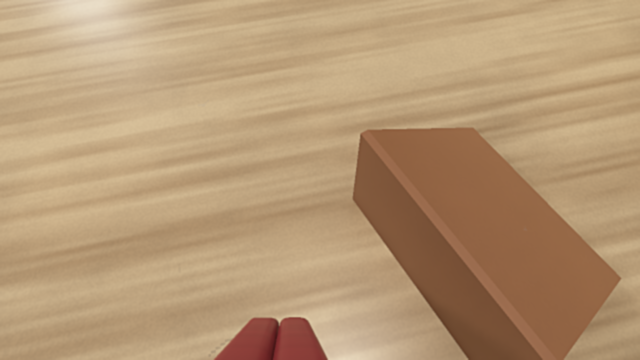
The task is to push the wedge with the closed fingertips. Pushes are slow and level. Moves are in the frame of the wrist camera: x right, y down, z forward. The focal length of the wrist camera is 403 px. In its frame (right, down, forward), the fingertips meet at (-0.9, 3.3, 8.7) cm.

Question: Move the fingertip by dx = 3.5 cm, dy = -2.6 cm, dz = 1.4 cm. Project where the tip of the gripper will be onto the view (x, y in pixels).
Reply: (424, 206)

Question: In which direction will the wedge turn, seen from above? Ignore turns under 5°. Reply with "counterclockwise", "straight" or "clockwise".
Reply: clockwise
